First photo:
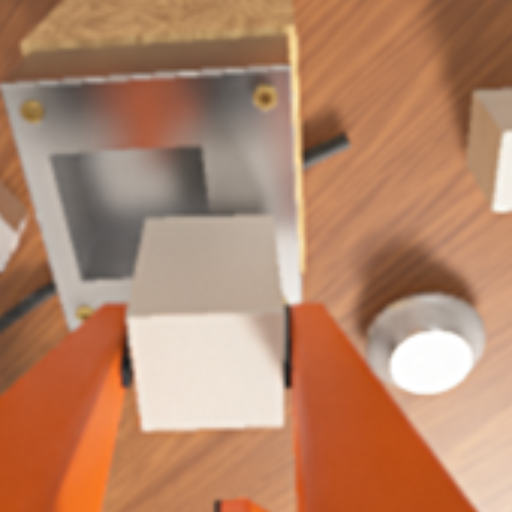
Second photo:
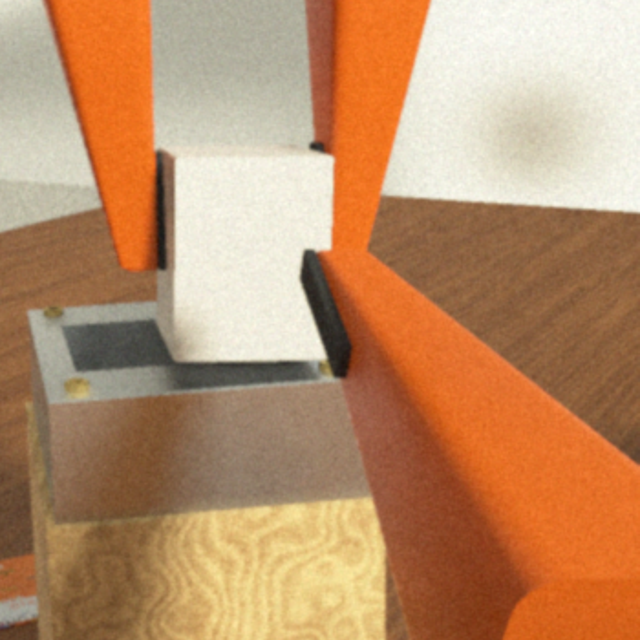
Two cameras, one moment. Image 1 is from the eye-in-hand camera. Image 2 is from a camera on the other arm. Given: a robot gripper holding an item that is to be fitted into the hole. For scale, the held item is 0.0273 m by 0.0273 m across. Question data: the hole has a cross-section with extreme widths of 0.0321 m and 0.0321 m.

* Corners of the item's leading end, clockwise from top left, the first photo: [146, 217], [273, 214], [272, 317], [157, 320]
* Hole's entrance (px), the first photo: [137, 217]
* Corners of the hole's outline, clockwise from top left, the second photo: [60, 325], [206, 315], [244, 359], [75, 372]
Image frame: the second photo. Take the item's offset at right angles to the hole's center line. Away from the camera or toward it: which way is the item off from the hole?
toward
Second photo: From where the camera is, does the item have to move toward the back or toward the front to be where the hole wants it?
back
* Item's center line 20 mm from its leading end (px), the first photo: [210, 321]
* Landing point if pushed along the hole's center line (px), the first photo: [213, 263]
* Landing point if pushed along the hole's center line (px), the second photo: [236, 355]
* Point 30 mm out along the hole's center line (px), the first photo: [114, 298]
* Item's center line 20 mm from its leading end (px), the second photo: [238, 238]
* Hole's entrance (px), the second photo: [146, 341]
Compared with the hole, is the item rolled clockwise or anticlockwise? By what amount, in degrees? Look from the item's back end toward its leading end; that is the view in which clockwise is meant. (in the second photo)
4° clockwise
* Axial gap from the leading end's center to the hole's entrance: 3 mm
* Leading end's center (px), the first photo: [212, 269]
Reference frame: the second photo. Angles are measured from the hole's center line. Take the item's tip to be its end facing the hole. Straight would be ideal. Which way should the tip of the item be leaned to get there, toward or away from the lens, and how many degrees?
Away from the lens, 2°
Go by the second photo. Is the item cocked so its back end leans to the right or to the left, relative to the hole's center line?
Right
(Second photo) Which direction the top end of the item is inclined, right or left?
It is inclined to the right.
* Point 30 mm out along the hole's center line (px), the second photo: [140, 195]
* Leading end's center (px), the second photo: [236, 341]
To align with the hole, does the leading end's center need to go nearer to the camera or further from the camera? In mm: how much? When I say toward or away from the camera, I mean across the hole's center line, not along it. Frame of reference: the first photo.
8 mm nearer
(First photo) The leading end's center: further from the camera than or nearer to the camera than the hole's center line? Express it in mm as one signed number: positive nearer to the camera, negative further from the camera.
-8
